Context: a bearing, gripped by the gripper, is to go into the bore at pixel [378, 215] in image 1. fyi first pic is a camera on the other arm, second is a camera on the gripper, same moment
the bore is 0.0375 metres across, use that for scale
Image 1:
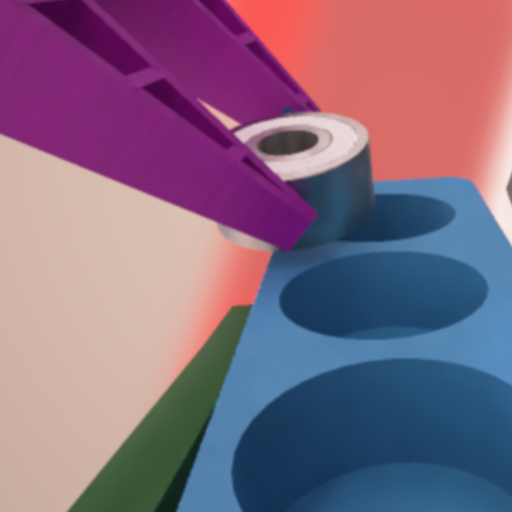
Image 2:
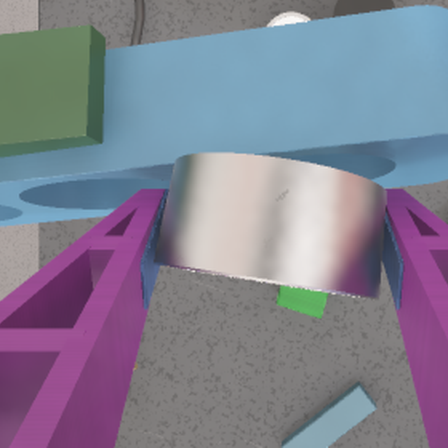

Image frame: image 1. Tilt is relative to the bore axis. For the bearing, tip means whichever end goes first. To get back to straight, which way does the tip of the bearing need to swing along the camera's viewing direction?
Toward the camera
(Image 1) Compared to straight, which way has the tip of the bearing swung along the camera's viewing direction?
Away from the camera
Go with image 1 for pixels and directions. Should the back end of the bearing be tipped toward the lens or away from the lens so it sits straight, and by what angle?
Away from the lens, 12.3°
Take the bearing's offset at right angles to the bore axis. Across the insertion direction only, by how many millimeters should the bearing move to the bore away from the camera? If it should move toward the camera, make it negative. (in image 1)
+1.8 mm
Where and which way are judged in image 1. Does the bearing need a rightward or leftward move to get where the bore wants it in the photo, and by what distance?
Rightward, 19.4 mm
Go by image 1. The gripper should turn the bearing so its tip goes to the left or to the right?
So the tip goes to the left.
